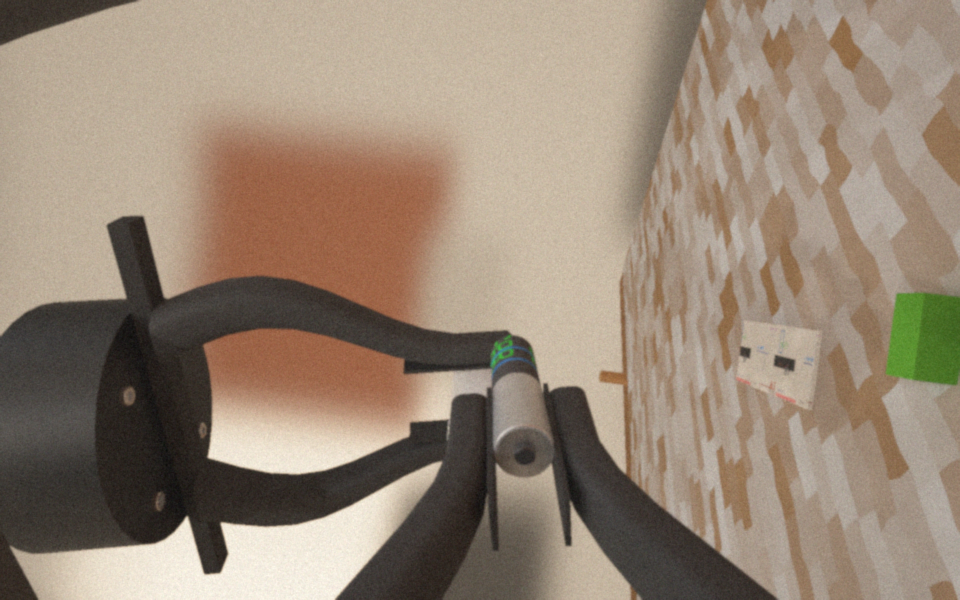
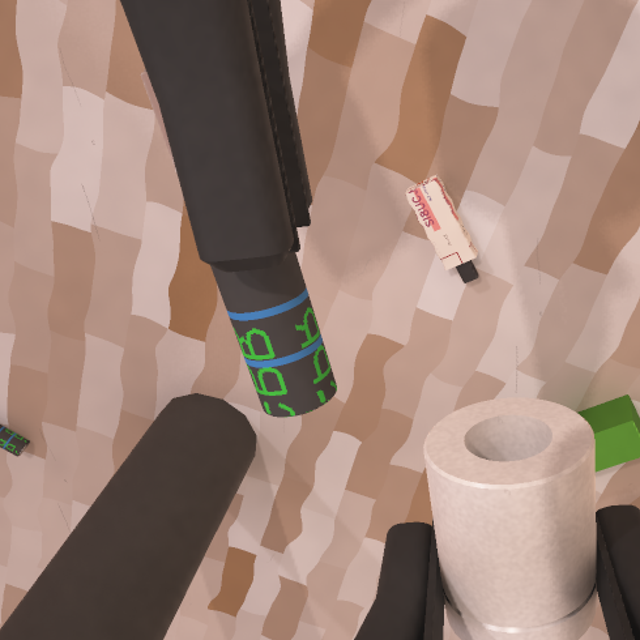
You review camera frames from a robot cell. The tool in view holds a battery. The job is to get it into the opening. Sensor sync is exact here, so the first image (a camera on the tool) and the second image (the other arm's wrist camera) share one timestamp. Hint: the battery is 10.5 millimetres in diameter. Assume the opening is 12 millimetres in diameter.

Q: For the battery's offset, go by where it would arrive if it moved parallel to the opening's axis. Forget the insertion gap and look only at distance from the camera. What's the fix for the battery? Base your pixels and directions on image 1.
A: Move it away from the camera.

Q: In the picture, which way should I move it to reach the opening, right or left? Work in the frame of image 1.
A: left

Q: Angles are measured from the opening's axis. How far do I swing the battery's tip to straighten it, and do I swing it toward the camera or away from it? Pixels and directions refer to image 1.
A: 6°, toward the camera

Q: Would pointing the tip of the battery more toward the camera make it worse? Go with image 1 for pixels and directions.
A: No

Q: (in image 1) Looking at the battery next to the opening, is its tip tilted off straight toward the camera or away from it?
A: Its tip is tilted off away from the camera.
